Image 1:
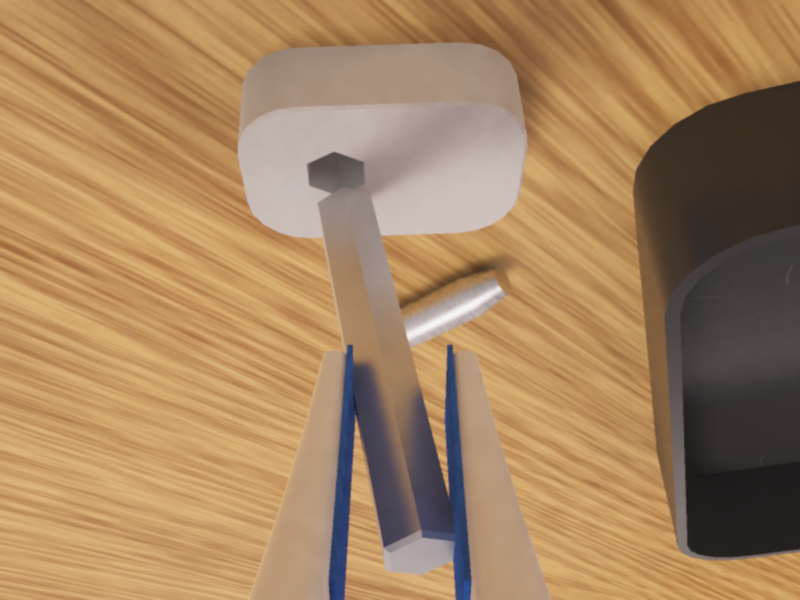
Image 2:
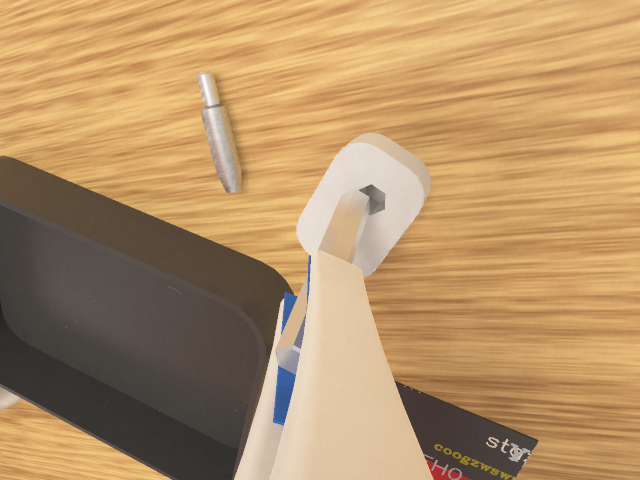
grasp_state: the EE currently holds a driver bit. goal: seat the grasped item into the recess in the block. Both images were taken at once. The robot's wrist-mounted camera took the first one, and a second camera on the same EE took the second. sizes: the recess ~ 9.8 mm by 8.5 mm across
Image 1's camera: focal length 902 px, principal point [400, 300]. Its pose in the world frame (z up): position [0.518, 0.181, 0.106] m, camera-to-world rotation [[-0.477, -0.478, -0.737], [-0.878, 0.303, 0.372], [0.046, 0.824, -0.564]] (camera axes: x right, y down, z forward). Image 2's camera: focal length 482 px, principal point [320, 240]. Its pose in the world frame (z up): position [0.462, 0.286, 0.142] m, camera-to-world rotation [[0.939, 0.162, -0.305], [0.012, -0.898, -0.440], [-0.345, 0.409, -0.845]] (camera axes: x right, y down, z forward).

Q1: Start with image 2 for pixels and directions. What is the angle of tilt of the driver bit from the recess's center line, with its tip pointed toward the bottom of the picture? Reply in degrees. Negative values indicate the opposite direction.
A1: -12

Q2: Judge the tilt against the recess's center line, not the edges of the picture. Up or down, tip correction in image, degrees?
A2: Down 12°

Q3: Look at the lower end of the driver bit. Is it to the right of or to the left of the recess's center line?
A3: left

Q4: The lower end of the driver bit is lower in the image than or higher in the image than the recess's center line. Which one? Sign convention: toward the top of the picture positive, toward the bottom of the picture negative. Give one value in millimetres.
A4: +0.6

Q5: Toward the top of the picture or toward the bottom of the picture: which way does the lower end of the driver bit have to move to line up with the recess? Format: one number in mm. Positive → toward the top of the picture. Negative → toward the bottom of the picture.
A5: -0.6
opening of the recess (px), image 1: [336, 174]
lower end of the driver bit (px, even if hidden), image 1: [344, 208]
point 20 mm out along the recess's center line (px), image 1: [337, 281]
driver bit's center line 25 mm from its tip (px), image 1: [371, 327]
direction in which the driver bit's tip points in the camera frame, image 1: [-0.18, -0.70, 0.69]
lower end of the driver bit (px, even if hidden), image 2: [356, 201]
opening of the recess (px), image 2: [370, 200]
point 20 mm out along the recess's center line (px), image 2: [351, 226]
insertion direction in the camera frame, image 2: [0.34, -0.41, 0.84]
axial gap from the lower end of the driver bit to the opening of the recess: 4.1 mm
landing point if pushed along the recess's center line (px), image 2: [359, 196]
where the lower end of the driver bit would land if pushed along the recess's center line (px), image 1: [344, 188]

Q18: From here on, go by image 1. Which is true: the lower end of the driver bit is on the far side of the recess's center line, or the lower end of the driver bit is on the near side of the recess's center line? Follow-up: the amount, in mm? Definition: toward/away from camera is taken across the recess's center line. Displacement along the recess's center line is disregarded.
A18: far side, 3.2 mm

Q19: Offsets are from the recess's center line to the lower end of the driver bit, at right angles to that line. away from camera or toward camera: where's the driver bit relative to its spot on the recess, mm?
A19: away from camera, 3.2 mm
